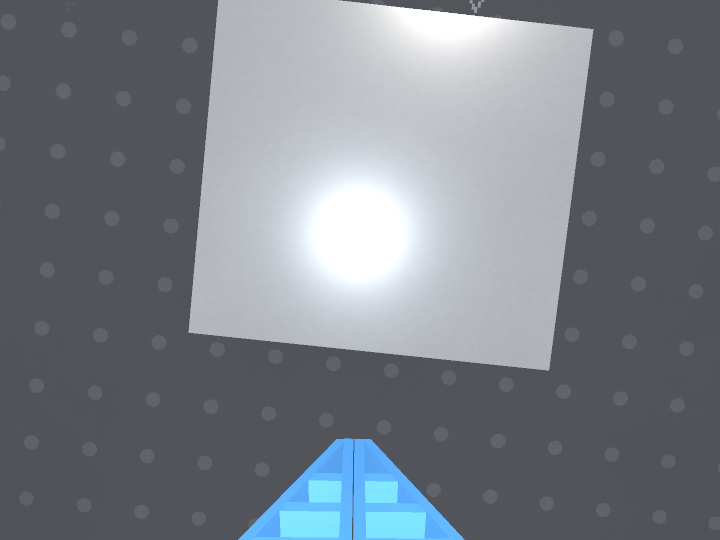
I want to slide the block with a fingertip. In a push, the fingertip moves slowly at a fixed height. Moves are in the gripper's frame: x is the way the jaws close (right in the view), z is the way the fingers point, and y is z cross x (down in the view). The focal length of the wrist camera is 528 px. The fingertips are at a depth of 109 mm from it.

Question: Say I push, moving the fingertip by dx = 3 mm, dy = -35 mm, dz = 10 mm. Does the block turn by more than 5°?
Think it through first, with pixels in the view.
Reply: The push goes from (353, 455) to (368, 278).
In the view, it goes mostly up.
The center of mass is at (377, 201).
The push's line passes through the center of mass.
Pushing up, through the center of mass, slides it with almost no turn.
Answer: No

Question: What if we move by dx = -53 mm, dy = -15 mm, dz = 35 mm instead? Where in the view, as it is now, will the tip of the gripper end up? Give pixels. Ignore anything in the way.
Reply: (151, 318)

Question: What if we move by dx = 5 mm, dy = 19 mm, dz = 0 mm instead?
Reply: (377, 526)

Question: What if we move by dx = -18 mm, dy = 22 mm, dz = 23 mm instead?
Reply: (282, 467)
